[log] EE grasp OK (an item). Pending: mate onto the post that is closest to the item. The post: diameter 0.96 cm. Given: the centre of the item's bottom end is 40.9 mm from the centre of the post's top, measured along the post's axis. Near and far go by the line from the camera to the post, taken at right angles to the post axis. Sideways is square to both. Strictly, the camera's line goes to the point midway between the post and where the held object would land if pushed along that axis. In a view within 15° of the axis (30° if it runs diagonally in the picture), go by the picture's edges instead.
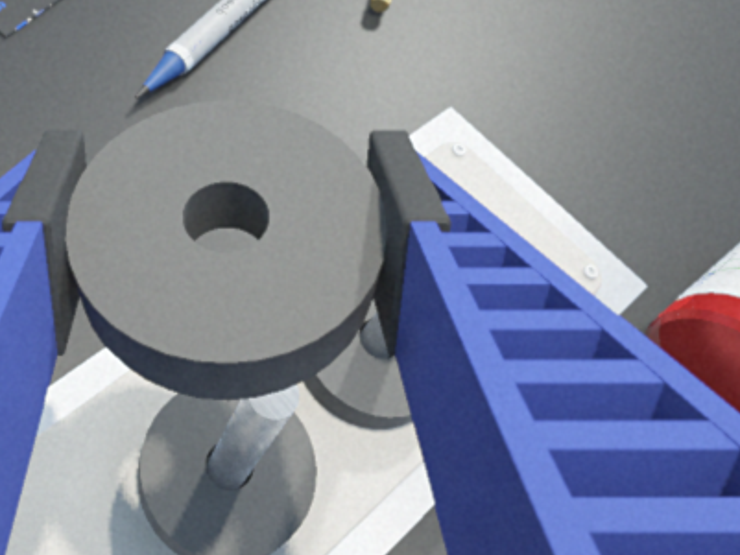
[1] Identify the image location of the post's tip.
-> (273, 393)

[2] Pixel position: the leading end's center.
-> (226, 261)

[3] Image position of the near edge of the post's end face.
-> (263, 416)

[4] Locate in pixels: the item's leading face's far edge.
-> (280, 157)

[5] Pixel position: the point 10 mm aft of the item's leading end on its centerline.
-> (226, 220)

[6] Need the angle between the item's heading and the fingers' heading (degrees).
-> 65.6

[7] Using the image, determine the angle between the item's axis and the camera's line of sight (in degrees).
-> 32.7

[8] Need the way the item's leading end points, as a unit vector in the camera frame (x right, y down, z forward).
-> [0.01, 0.62, 0.79]

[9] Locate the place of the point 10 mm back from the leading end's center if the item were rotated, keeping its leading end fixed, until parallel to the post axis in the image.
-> (238, 226)

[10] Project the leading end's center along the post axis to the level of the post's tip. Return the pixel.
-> (192, 363)

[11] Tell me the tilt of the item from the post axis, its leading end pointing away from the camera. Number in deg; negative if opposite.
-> -1.1

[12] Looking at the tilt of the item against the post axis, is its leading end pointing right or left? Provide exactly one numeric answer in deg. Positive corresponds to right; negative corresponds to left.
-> +10.4

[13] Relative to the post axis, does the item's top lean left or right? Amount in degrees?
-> 10.4° left
